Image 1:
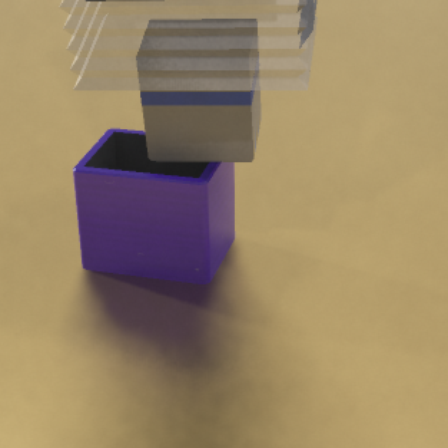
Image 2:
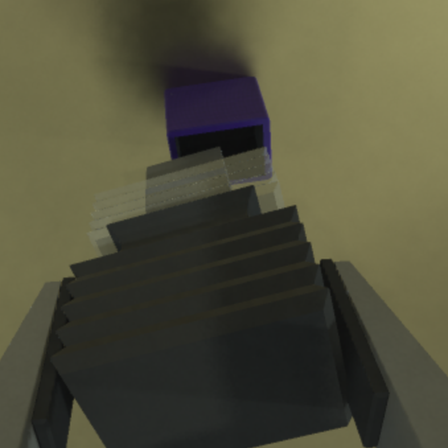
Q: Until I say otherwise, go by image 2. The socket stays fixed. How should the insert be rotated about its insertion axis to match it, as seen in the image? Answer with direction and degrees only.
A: clockwise 8 degrees
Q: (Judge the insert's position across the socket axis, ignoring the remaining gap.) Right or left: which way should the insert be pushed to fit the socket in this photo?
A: It should be pushed to the right.
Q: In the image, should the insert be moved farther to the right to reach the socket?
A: Yes
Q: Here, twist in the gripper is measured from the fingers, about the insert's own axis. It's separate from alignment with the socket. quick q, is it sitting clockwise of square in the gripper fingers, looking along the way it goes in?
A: no
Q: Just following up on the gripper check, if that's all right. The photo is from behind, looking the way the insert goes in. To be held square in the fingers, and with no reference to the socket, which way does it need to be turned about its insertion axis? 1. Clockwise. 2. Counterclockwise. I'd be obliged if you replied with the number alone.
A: 1
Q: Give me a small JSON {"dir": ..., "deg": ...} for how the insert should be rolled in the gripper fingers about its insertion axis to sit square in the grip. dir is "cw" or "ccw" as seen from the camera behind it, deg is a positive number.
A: {"dir": "cw", "deg": 13}
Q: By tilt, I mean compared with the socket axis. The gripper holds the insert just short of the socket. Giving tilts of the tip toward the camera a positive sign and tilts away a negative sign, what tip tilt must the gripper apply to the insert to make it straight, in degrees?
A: +9°
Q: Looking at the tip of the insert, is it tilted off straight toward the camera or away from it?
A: Away
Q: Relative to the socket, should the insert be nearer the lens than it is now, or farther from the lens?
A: Nearer
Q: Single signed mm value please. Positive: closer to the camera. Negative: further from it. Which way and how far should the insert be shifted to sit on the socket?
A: 4
